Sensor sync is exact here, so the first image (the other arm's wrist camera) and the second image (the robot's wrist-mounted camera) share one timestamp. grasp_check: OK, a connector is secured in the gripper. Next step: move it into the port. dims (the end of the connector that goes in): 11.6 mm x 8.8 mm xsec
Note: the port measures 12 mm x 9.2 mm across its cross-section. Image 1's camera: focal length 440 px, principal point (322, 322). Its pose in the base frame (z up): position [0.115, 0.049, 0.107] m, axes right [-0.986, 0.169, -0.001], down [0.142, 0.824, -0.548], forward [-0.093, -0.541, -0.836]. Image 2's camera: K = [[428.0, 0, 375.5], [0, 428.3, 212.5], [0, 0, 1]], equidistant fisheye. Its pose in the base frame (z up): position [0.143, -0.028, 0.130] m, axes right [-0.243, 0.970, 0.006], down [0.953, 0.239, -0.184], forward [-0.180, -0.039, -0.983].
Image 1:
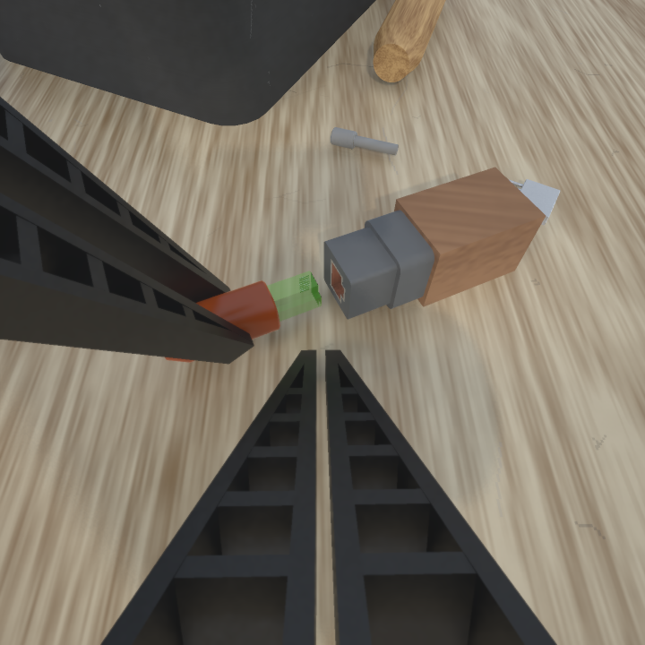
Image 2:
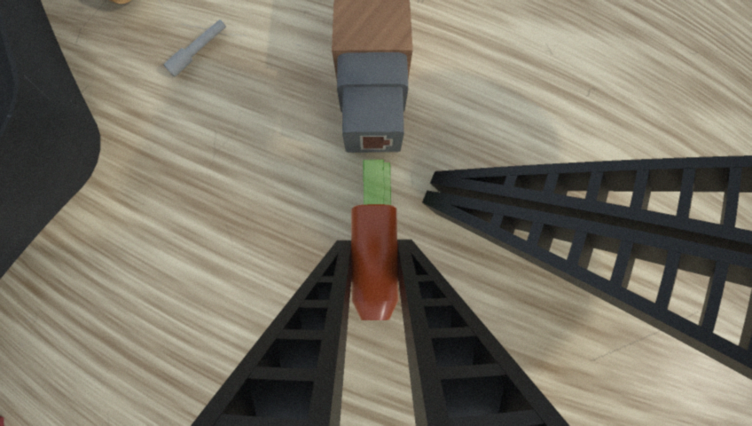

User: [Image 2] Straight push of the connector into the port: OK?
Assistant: Yes. It's lined up and straight, so push it straight in.
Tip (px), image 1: (314, 289)
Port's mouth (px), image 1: (336, 281)
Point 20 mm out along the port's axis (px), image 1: (279, 301)
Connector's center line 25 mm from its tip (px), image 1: (241, 315)
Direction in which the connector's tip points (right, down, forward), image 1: [0.91, -0.35, 0.23]
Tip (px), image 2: (373, 164)
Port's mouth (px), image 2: (373, 142)
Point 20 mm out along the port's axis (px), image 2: (373, 200)
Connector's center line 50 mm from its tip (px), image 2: (375, 317)
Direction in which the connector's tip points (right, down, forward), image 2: [-0.01, -0.98, 0.18]
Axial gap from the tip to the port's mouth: 8 mm
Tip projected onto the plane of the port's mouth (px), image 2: (373, 142)
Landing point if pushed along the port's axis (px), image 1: (336, 281)
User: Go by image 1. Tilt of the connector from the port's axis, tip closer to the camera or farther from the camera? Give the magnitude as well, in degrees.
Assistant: 0°
